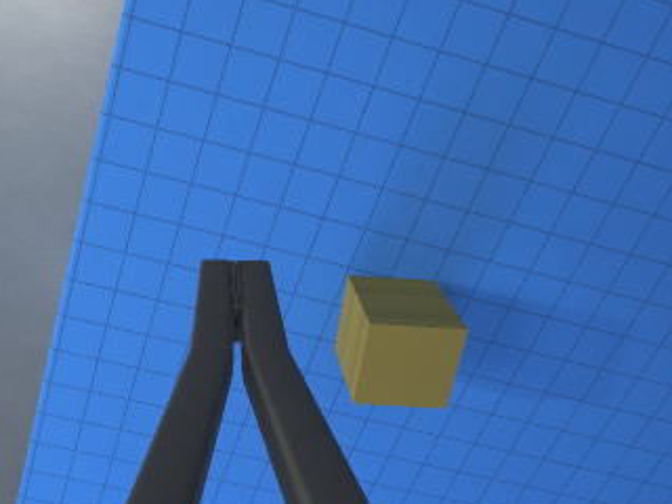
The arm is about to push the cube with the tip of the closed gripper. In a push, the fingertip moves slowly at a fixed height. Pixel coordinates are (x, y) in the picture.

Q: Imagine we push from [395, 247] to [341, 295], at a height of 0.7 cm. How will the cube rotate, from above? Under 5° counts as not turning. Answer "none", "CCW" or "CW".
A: CCW
